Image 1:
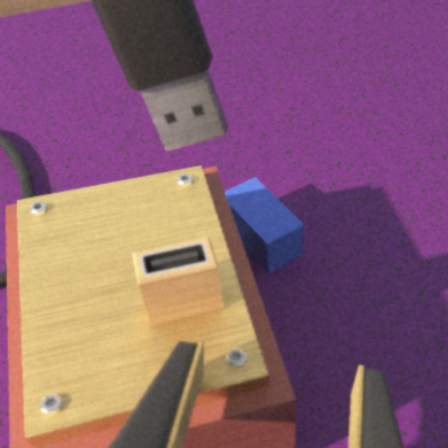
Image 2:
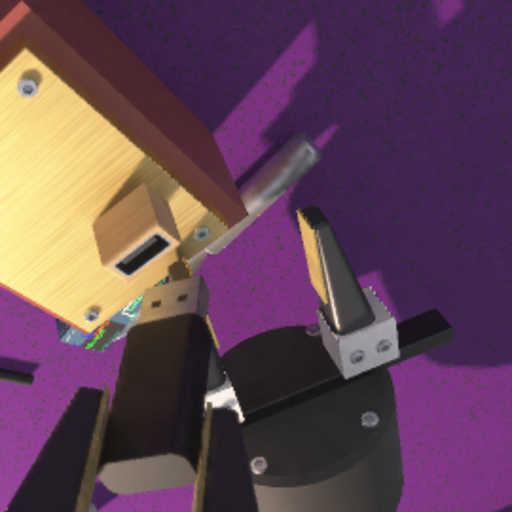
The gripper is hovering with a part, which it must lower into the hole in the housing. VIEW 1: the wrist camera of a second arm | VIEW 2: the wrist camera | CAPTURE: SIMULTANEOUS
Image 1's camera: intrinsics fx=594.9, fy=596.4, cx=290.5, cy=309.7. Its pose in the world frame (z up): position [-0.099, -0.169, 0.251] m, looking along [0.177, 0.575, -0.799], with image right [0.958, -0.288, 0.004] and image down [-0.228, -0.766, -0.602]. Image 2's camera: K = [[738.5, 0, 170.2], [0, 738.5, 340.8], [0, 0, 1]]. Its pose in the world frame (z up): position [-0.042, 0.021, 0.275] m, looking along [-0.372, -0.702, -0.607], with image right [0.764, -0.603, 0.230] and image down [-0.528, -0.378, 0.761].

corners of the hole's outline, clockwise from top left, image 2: (114, 266), (156, 233), (171, 244), (128, 276)
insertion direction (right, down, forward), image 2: [-0.23, -0.76, 0.61]
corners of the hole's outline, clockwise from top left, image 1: (142, 256), (202, 243), (207, 261), (146, 274)
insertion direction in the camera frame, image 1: [0.00, 0.60, 0.80]
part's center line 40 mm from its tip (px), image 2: (148, 459)
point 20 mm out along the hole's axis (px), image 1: (157, 184)
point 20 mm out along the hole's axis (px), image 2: (162, 322)
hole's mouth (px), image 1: (174, 258)

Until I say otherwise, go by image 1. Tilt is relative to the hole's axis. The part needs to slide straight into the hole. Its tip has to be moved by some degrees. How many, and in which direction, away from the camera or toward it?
17 degrees, away from the camera.

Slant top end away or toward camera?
toward
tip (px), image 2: (177, 289)

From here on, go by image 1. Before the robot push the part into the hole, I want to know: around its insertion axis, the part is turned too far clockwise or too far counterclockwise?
Too far clockwise

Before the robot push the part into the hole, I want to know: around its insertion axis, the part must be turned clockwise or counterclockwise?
Counterclockwise
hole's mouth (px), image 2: (142, 255)
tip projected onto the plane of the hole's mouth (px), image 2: (152, 213)
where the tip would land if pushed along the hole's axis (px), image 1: (210, 224)
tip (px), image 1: (197, 138)

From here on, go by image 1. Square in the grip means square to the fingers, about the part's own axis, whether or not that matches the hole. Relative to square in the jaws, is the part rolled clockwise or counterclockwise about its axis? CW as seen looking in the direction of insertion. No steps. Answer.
counterclockwise

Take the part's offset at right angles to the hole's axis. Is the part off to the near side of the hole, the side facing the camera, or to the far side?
far
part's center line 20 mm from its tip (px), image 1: (153, 27)

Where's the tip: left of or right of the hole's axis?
right

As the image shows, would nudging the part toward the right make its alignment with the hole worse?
Yes
